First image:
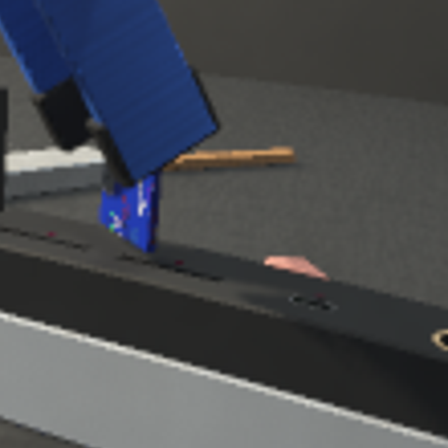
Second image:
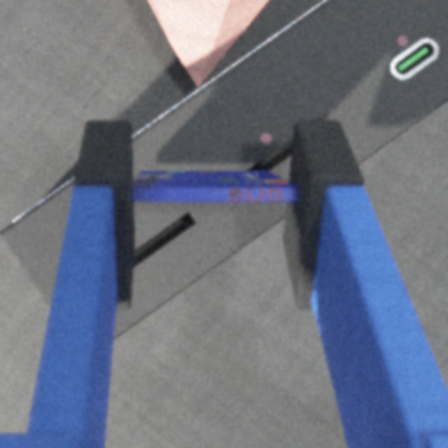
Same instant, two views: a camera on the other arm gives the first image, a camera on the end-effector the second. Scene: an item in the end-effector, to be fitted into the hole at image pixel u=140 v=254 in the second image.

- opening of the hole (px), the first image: (41, 238)
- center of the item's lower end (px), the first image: (126, 236)
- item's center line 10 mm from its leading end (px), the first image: (129, 192)
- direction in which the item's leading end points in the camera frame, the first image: [-0.03, 0.92, 0.40]
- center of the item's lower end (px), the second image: (204, 176)
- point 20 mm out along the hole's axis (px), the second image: (134, 278)
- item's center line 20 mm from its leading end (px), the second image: (210, 186)
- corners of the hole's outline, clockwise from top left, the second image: (83, 286), (188, 211), (196, 223), (91, 298)
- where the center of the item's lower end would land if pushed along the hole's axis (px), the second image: (203, 174)
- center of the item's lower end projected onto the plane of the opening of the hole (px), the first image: (125, 249)
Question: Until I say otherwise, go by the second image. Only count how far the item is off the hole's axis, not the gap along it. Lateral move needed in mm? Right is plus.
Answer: -12.2 mm
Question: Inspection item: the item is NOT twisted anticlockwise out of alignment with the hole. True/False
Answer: True
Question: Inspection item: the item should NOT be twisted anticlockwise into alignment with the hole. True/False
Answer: False
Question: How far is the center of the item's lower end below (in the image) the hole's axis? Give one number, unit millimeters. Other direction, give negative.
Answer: -15.2
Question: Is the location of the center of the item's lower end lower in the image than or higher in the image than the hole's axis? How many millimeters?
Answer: 15.2 mm higher
